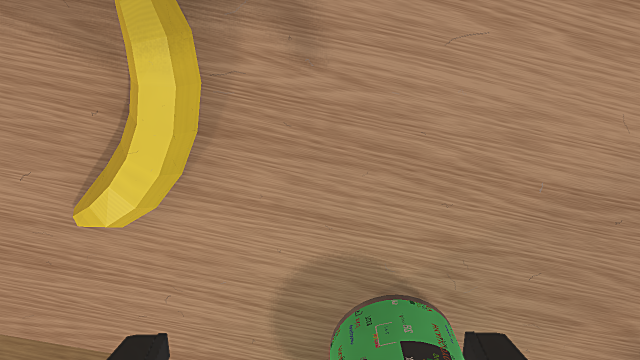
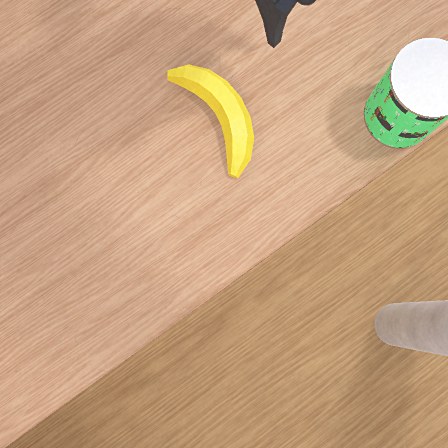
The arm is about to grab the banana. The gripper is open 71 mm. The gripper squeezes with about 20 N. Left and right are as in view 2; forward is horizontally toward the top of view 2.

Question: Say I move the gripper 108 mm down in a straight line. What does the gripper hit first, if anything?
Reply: Nothing
